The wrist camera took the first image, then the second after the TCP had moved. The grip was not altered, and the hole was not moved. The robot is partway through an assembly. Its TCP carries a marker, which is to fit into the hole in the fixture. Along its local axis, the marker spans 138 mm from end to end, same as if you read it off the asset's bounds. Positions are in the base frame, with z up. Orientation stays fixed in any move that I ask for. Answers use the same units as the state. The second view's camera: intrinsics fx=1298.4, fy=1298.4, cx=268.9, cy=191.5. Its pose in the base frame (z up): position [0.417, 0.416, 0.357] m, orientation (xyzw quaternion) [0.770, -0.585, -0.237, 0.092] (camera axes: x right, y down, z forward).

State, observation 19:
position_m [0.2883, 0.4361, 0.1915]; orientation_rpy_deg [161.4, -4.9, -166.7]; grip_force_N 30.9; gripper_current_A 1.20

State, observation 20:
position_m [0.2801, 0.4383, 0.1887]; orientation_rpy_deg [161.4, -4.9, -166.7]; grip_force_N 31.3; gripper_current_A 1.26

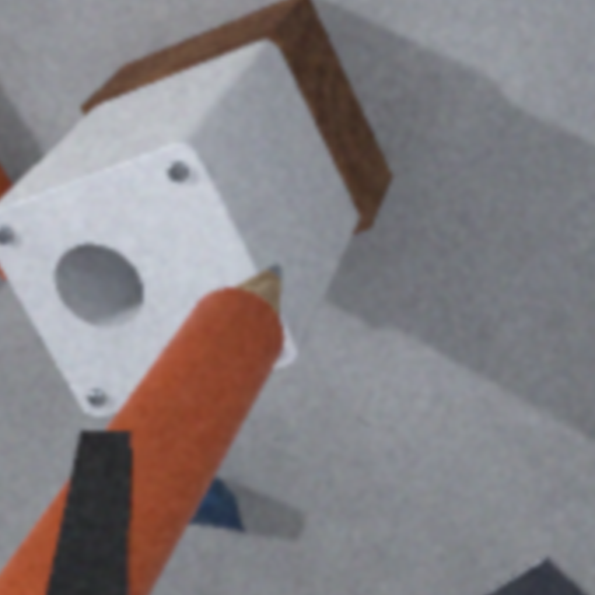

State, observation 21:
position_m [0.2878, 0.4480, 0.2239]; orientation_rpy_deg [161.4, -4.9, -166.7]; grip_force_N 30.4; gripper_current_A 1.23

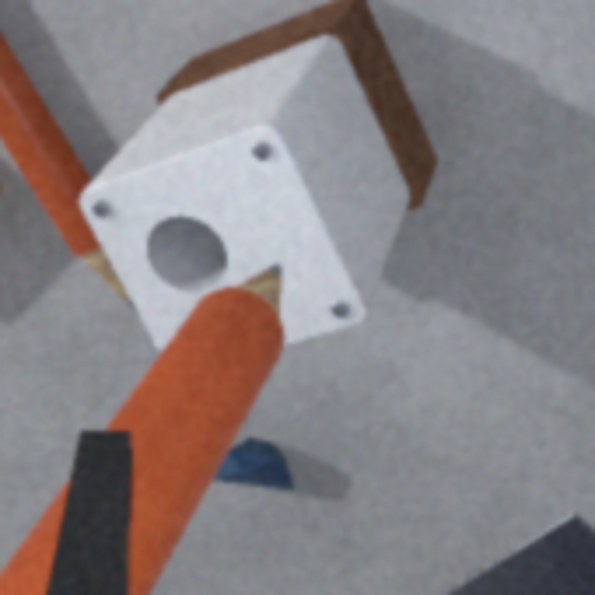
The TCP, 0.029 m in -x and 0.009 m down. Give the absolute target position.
[0.2588, 0.4480, 0.2149]
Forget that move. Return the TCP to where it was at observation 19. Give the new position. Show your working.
Now at [0.2878, 0.4480, 0.2239]
Move by [0.0005, -0.0119, -0.0324]
x: 0.2878 + 0.0005 = 0.2883
y: 0.4480 - 0.0119 = 0.4361
z: 0.2239 - 0.0324 = 0.1915
Answer: [0.2883, 0.4361, 0.1915]
